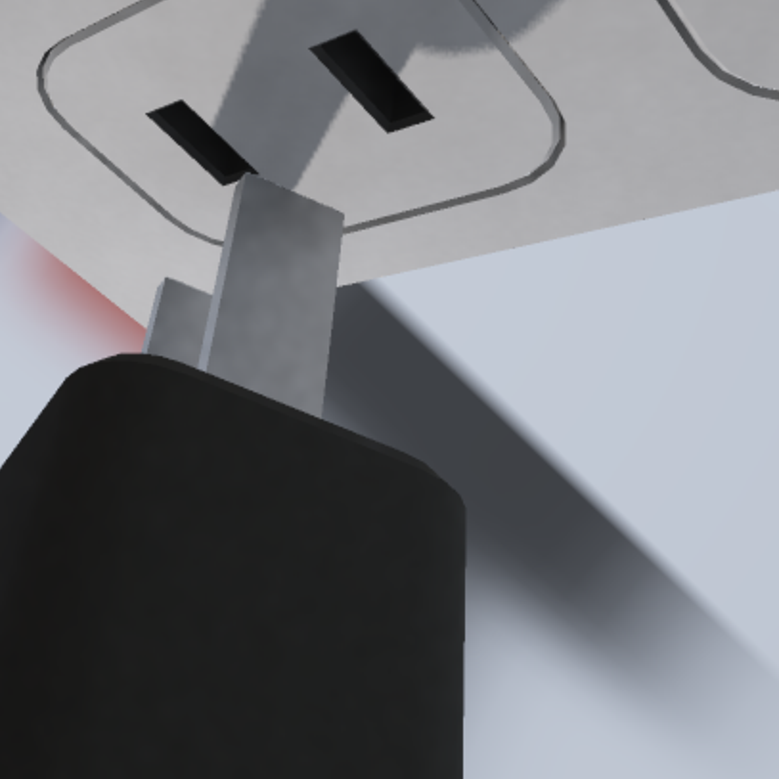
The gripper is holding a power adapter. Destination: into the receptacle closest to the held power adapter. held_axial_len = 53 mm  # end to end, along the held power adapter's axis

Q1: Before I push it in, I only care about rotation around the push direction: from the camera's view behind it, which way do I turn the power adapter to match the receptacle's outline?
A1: Clockwise

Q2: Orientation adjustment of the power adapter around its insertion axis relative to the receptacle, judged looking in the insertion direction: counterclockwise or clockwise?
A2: clockwise

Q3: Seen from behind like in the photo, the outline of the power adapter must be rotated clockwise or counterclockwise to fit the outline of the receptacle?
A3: clockwise

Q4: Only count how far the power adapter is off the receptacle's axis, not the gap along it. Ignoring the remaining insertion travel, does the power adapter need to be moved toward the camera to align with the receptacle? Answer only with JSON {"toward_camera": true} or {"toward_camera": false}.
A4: {"toward_camera": true}

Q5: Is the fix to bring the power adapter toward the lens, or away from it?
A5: Toward the lens, 7.4 mm.

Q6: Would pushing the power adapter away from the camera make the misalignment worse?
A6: Yes

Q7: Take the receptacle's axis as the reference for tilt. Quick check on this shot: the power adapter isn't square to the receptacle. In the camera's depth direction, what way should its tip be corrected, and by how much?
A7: Toward the camera, 3°

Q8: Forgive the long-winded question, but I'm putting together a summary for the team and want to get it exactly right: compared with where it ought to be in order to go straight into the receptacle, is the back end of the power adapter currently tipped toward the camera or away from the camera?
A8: Toward

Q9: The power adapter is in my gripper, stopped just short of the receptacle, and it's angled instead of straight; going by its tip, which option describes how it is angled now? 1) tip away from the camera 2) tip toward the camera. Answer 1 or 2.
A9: 1

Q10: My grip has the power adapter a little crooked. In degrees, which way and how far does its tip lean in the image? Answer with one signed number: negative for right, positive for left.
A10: 2°

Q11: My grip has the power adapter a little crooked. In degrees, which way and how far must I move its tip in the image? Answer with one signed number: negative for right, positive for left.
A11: -2°

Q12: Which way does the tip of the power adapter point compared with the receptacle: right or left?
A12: Left
